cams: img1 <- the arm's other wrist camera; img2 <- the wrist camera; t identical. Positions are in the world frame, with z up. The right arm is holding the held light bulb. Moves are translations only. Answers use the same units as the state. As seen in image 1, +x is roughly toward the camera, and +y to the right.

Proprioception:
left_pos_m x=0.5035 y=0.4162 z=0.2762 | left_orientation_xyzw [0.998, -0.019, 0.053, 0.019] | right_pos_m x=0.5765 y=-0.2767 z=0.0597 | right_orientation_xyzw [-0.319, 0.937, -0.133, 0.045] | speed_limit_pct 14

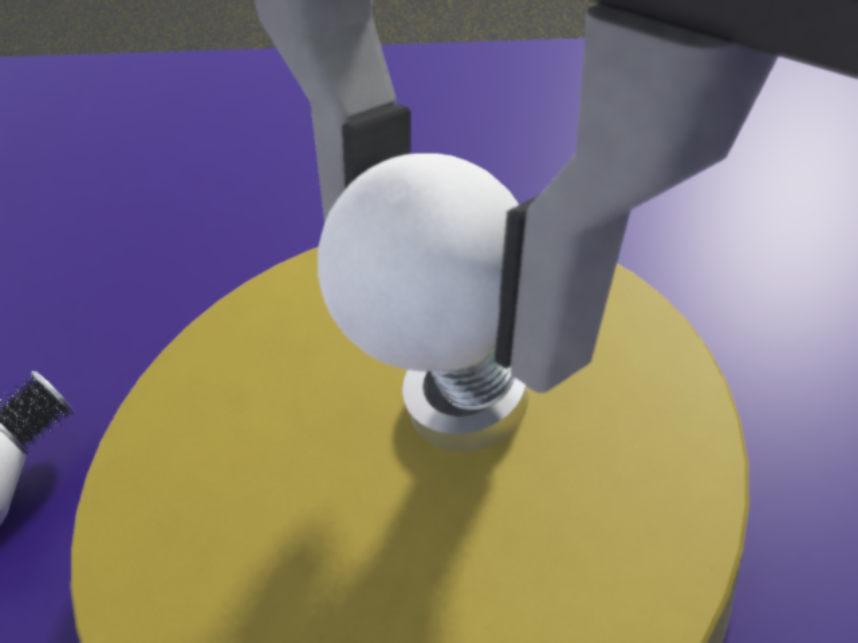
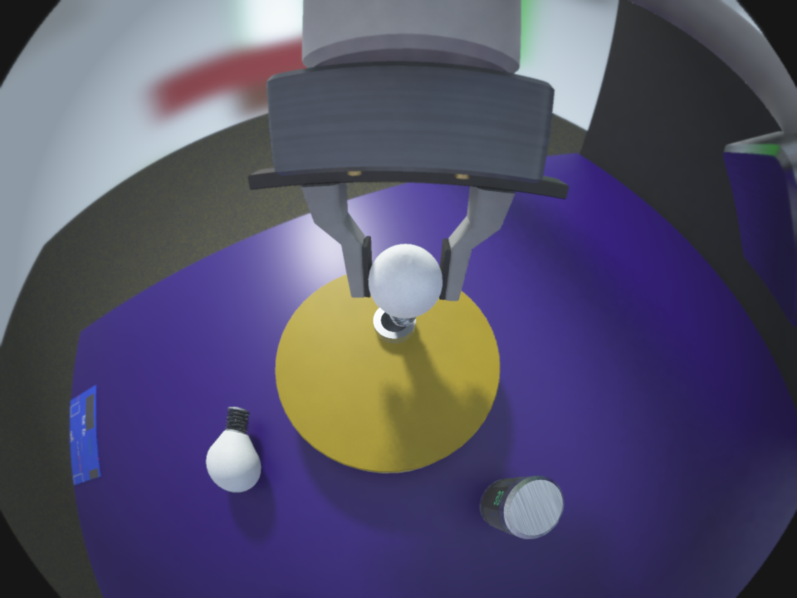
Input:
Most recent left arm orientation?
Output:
[0.998, -0.019, 0.053, 0.019]
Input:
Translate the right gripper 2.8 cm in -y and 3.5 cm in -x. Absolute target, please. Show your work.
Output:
Now at x=0.5765 y=-0.2767 z=0.0597
Move by x=-0.0350 y=-0.0280 z=0.0000
x: 0.5765 - 0.0350 = 0.5415
y: -0.2767 - 0.0280 = -0.3047
z: 0.0597 + 0.0000 = 0.0597
Answer: x=0.5415 y=-0.3047 z=0.0597
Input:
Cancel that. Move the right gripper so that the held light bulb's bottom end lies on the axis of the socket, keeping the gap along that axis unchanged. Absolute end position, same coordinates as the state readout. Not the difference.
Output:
x=0.5731 y=-0.2796 z=0.0597
